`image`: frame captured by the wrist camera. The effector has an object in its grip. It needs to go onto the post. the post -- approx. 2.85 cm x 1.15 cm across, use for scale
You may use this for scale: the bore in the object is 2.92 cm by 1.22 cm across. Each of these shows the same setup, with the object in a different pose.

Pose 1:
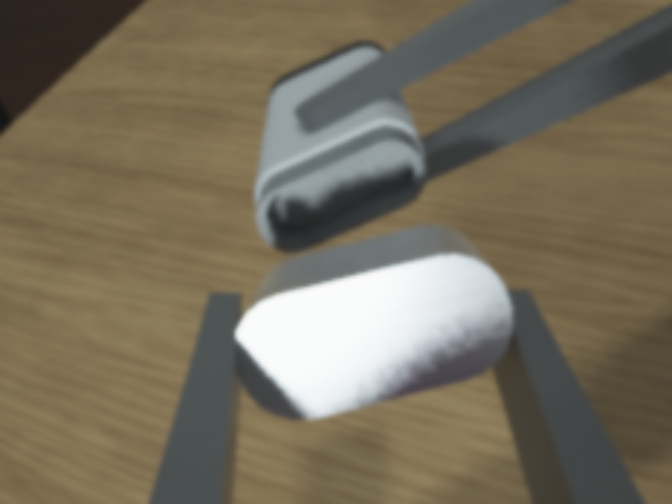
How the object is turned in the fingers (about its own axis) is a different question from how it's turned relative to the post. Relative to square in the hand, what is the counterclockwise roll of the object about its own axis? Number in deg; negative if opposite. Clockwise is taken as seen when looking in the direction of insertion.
14
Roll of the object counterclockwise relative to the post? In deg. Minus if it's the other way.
-11
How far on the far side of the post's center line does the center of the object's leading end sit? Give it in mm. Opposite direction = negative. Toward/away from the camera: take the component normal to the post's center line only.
5.2
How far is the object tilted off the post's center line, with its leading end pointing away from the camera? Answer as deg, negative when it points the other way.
13
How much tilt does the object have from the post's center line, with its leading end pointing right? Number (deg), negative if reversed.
1
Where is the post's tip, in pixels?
(341, 198)
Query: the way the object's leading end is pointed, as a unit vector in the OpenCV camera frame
[0.07, -0.10, 0.99]

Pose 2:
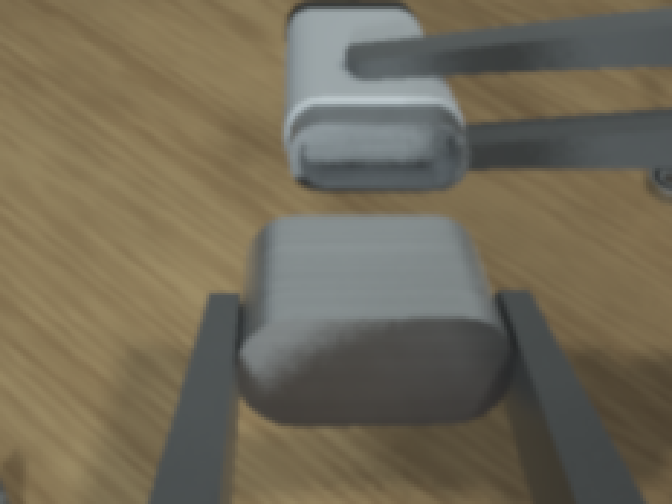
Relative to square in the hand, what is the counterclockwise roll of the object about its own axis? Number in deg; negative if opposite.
0
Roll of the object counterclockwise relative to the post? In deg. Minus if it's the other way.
0
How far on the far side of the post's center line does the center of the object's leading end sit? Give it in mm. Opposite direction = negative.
5.2
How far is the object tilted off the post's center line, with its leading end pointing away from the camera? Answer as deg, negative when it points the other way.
0
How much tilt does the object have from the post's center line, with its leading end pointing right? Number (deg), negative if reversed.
0
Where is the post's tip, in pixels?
(380, 158)
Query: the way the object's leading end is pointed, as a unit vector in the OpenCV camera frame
[0.01, -0.40, 0.92]

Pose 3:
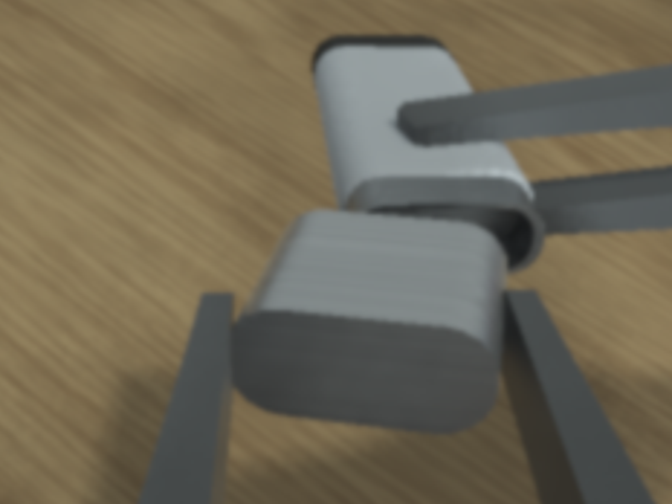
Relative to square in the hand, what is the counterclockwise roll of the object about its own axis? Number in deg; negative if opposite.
0
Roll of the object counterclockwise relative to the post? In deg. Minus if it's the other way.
1
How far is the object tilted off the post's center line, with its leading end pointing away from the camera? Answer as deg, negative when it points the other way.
6
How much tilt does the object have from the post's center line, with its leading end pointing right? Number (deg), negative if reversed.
14
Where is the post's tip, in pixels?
(449, 240)
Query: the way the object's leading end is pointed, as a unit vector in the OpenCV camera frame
[0.22, -0.39, 0.89]

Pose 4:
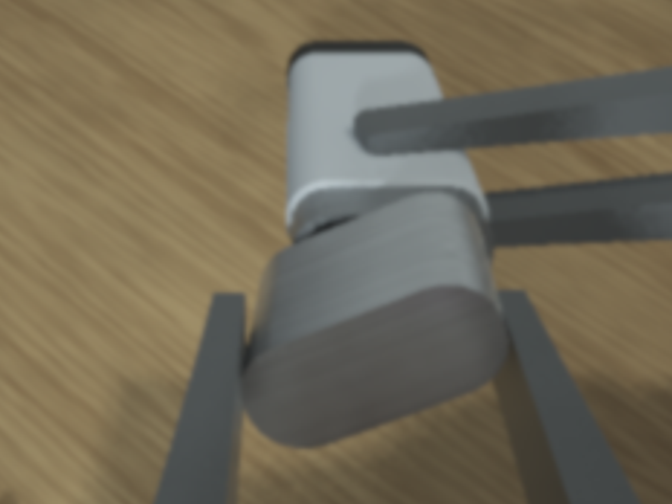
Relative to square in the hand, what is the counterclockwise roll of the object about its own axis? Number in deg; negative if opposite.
25
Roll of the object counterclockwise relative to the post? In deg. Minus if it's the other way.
25
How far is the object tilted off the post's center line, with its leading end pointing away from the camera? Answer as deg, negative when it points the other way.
3
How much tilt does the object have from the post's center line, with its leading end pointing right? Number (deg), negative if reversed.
3
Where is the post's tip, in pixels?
(393, 253)
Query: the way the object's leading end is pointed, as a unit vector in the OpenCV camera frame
[0.06, -0.37, 0.93]

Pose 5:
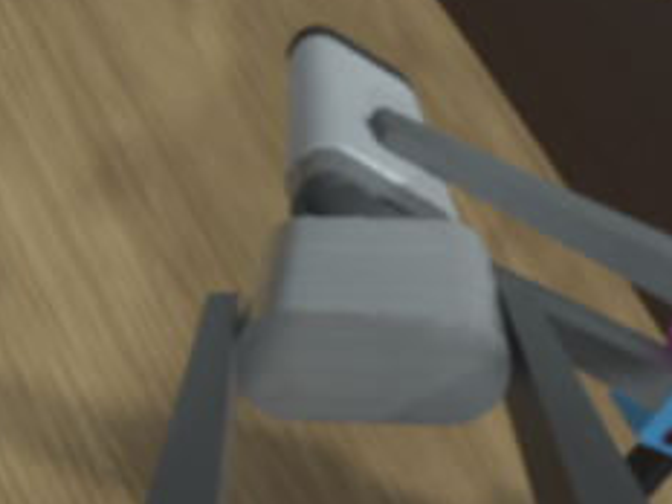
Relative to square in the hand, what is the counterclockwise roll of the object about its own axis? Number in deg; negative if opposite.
0
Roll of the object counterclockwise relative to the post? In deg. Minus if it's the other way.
32
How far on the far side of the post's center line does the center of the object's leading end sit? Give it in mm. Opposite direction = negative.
-1.7
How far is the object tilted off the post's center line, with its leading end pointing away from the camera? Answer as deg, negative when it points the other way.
3
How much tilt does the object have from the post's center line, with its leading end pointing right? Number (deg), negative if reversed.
4
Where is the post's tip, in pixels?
(378, 236)
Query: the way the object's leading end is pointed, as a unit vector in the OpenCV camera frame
[0.09, -0.36, 0.93]

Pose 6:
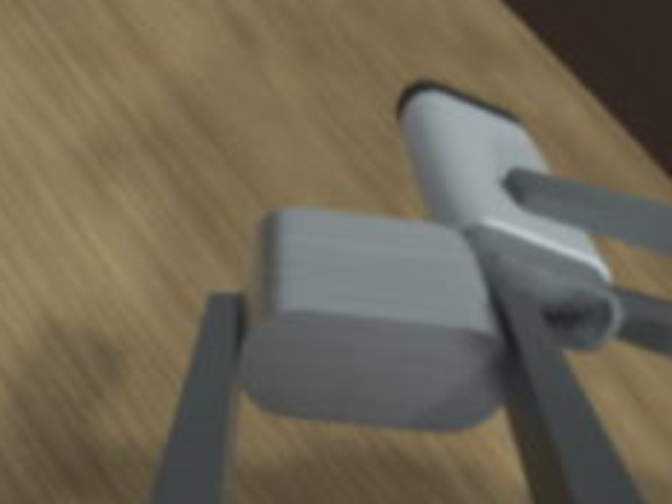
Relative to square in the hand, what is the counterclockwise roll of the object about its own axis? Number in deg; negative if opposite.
-9
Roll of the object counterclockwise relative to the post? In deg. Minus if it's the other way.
14
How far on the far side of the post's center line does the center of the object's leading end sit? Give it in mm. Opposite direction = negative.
-20.5
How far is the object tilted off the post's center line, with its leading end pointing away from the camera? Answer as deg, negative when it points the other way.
-1
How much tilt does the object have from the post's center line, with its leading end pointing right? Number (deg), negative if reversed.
-1
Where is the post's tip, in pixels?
(540, 304)
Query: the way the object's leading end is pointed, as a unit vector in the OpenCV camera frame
[-0.01, -0.40, 0.92]

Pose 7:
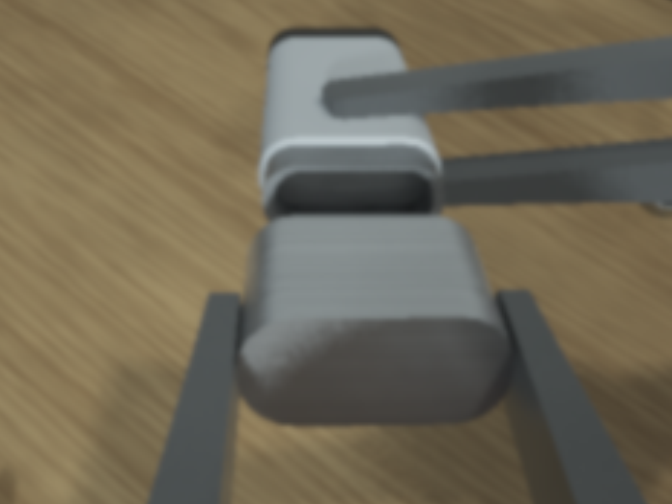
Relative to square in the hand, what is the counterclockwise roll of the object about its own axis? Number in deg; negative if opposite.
0
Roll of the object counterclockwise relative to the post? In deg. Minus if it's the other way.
0
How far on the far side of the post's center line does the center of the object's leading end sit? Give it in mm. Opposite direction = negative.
0.0
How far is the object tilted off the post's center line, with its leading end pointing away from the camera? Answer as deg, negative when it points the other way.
0
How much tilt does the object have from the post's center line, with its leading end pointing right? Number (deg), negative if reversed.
0
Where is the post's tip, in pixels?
(353, 200)
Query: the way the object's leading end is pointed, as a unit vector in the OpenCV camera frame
[0.01, -0.40, 0.92]

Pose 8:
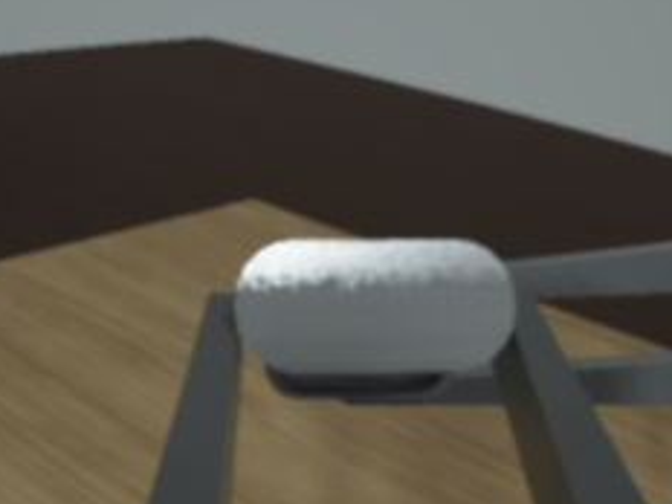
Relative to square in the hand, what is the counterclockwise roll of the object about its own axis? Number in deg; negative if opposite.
0
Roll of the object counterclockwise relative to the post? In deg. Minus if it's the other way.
0
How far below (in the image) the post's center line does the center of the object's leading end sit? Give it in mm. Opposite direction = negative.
-6.9
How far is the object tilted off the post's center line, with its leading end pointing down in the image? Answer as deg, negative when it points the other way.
10
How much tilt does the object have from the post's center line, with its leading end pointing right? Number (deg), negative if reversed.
0
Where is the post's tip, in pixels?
(362, 361)
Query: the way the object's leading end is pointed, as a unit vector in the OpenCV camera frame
[0.01, 0.18, 0.98]
